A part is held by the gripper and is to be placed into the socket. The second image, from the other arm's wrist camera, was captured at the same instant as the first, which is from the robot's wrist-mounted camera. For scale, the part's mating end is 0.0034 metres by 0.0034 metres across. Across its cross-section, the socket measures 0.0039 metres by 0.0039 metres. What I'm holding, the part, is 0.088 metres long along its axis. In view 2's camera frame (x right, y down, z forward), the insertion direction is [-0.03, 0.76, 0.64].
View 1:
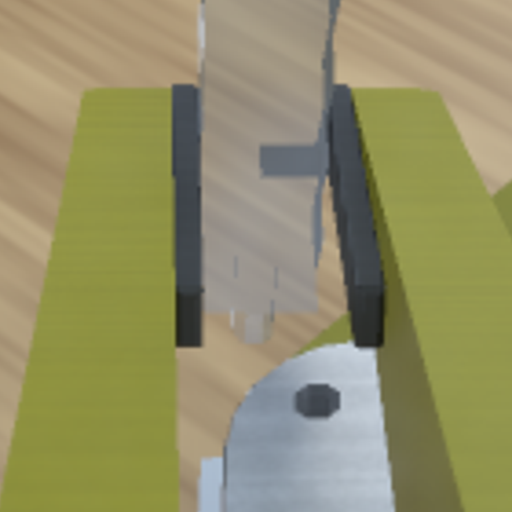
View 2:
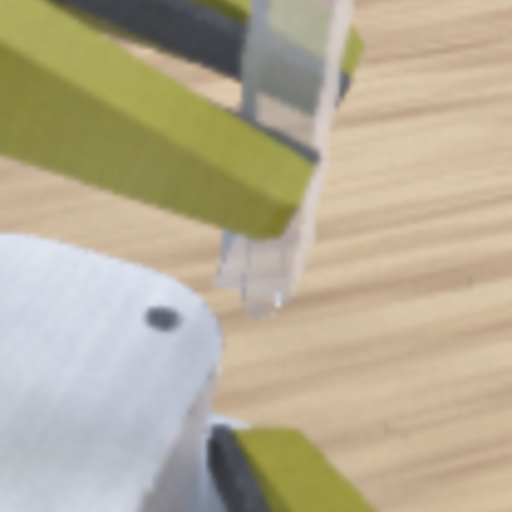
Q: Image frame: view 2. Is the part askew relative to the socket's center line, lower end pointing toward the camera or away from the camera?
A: Away
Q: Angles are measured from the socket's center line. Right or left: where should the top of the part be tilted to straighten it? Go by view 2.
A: right
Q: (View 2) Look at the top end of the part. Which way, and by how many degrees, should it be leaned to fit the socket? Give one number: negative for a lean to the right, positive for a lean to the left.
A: -3.4°
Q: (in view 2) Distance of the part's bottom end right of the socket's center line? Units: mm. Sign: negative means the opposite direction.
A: 9.0
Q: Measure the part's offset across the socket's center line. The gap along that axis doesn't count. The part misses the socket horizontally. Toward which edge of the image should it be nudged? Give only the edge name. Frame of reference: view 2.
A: left
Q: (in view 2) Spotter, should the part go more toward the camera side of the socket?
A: Yes
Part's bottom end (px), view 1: [252, 330]
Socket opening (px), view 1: [317, 401]
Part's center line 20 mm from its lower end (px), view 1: [260, 163]
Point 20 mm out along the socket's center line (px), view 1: [302, 226]
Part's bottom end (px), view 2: [258, 309]
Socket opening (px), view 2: [163, 318]
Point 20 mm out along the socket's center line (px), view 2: [193, 148]
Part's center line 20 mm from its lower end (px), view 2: [281, 149]
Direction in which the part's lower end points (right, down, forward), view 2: [0.05, 0.71, 0.70]
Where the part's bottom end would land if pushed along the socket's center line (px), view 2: [257, 312]
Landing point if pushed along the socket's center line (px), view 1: [252, 333]
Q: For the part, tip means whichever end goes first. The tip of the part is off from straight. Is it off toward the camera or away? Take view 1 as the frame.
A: away
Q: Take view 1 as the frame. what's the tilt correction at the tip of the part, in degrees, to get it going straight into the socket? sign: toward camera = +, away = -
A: +2.8°
